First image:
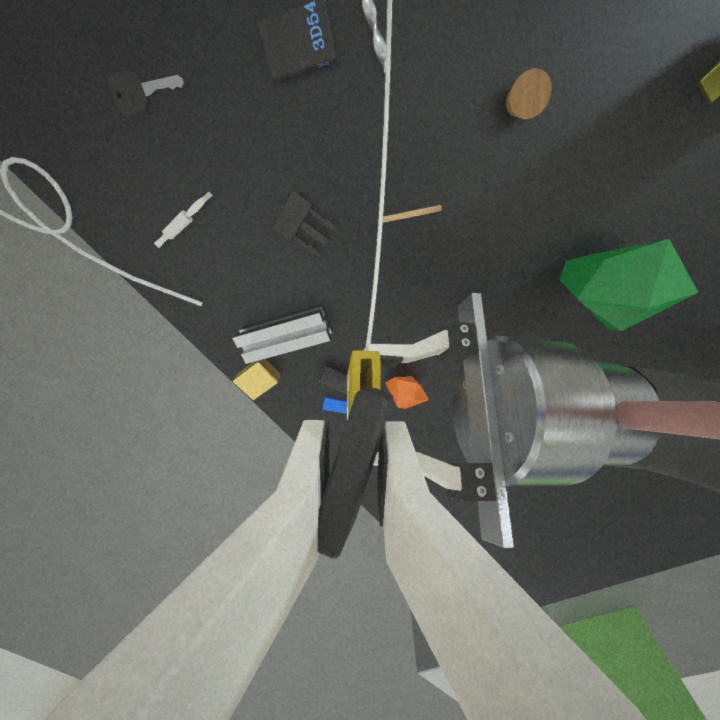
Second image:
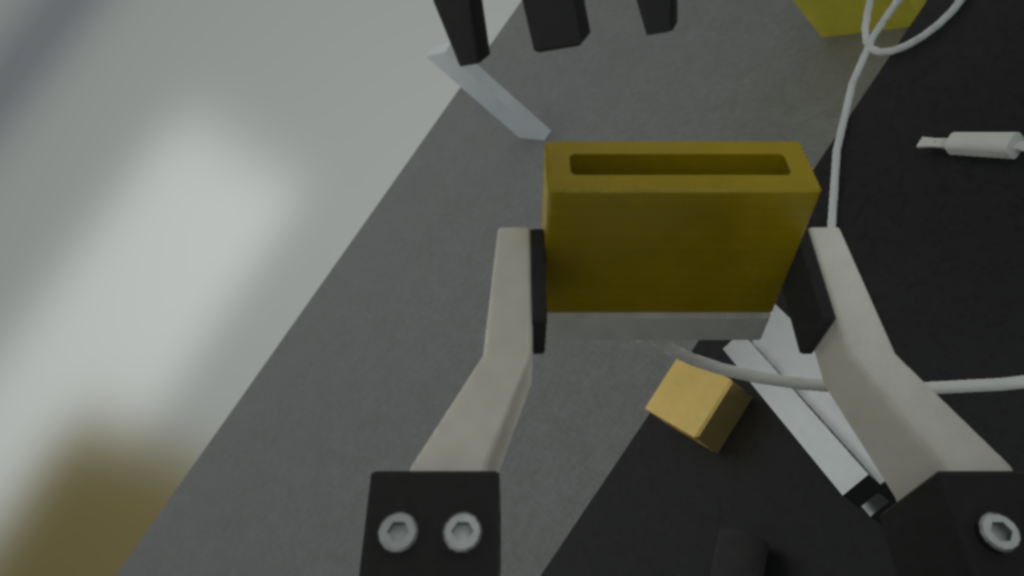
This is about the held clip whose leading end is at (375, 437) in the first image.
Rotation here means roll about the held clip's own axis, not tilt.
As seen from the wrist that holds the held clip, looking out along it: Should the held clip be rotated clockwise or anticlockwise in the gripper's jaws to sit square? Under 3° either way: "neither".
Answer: Anticlockwise
